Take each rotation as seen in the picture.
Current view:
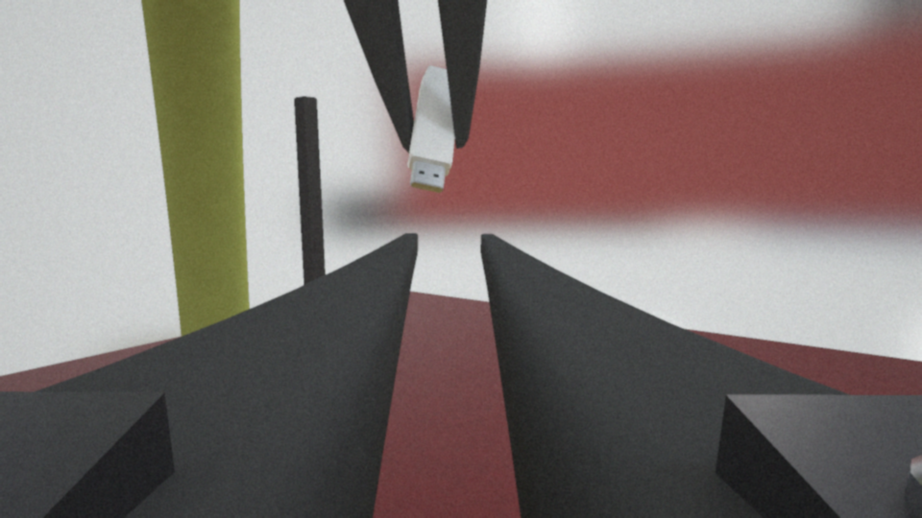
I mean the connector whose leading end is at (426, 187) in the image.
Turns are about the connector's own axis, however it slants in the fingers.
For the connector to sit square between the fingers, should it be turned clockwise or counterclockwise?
Counterclockwise
